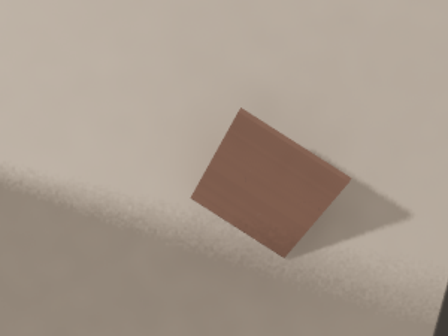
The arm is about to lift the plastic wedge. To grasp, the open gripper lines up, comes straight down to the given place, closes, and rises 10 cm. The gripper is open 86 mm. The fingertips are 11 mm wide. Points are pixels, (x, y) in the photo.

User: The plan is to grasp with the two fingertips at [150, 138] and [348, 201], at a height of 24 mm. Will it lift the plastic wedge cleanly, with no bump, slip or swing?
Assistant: Yes.
